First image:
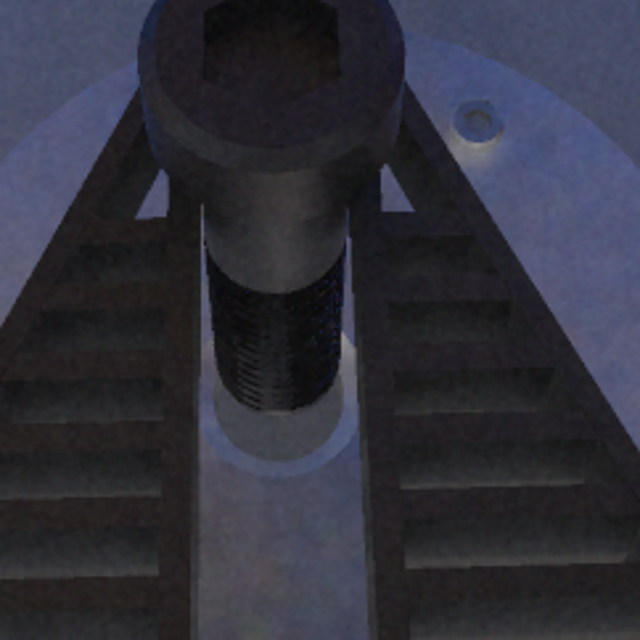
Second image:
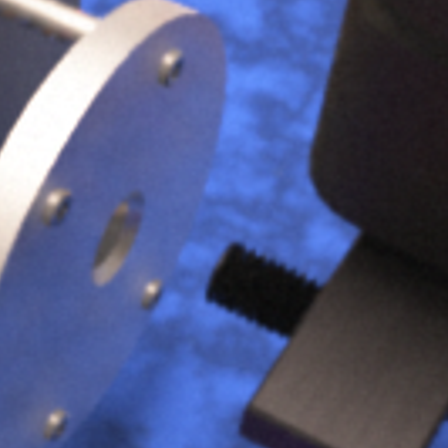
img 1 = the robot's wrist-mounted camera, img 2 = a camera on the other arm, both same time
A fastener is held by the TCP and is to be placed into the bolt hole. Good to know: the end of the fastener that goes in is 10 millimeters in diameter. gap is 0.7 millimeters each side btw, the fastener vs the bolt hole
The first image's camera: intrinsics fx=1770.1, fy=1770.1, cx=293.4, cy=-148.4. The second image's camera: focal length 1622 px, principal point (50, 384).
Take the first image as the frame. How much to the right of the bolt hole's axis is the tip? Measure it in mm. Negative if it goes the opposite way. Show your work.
Tip at (278, 358), bolt hole at (278, 388)
Gap along the axis ≈ 16.6 mm
Pushed straight in, it lands at (280, 425)
Its miss has a component of 0.7 px to the right
Scale that way ≈ 11.57 px/mm
Offset = 0.7 / 11.57 = 0.1 mm
Final answer: 0.1
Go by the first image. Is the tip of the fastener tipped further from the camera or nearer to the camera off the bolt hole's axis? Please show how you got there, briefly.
If it were straight, the fastener would be seen about 20° from end-on
It's seen about 22° from end-on
Its rear end leans 22 - 20 = 2° further from the camera, so its tip points nearer to the camera
Final answer: nearer
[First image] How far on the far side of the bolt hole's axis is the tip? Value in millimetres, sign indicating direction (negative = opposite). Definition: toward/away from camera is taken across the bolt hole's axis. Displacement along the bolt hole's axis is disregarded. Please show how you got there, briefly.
The first image: tip at (278, 358), bolt hole at (278, 388)
The second image: tip at (220, 271), bolt hole at (118, 238)
Let g be the gap along the axis, d the offset away from the first image's camera, and s the offset to the right in the first image
s ≈ 0.1 mm
In the first image it looks 2.3 mm out along the axis: 0.32 g + 0.95 d = 2.3
In the second image it looks 15.0 mm out along the axis: 0.95 g + 0.25 d - 0.18 s = 15.0
Solving: g = 16.6 mm, d = -3.2 mm
Final answer: -3.2
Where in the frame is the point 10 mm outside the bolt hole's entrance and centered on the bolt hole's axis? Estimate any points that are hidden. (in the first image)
(277, 348)
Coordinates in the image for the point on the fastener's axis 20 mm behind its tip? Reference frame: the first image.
(275, 247)
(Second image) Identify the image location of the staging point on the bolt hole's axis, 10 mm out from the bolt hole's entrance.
(178, 265)
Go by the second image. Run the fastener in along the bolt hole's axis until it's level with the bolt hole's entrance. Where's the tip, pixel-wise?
(118, 224)
